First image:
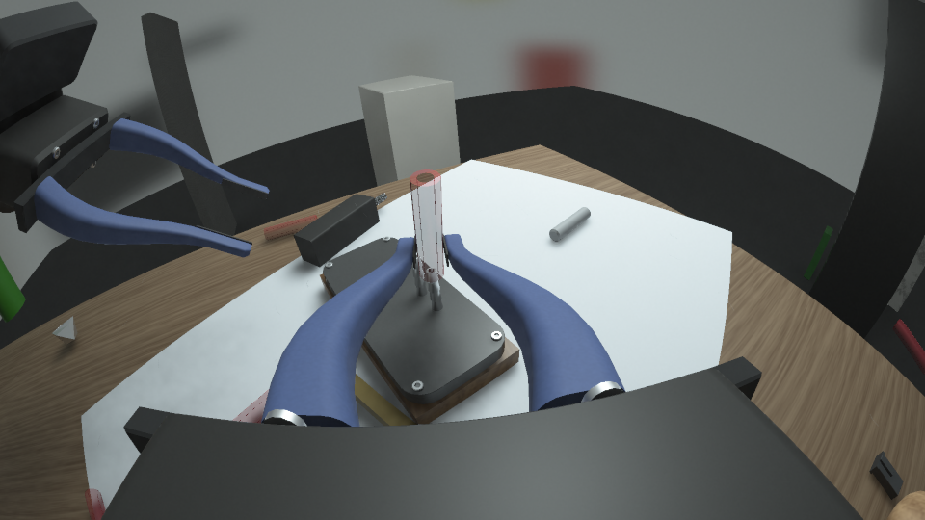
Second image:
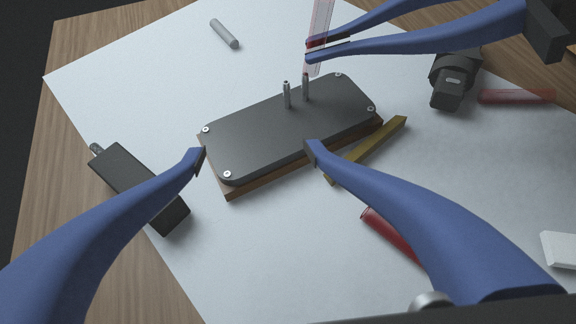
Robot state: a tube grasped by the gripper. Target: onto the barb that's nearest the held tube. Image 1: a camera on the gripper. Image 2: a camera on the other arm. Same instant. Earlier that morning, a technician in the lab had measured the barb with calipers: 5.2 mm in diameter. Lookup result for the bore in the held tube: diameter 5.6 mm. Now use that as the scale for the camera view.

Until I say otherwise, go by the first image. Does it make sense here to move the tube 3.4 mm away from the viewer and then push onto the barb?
Not yet. Tilt the tube's back end 4° to the left and 10° away from the viewer, pivoting on its bottom. Then make that move, and push it straight on.
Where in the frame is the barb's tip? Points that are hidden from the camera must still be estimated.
(431,270)
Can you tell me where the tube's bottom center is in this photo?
(431,273)
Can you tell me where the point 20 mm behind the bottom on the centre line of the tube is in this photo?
(429,236)
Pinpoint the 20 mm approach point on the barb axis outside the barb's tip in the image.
(424,229)
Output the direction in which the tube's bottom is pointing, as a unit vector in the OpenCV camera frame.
[-0.01, 0.71, 0.71]
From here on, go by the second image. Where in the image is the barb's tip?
(304,74)
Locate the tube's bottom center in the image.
(310,72)
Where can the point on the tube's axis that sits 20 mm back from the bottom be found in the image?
(316,43)
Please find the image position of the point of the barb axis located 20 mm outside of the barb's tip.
(304,46)
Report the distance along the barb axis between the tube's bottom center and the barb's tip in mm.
1.0 mm
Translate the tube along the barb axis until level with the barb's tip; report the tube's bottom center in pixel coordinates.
(310,73)
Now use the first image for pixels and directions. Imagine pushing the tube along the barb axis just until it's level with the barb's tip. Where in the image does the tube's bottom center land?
(432,275)
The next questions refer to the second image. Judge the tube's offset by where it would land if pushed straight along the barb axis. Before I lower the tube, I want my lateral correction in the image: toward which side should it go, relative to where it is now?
The left.
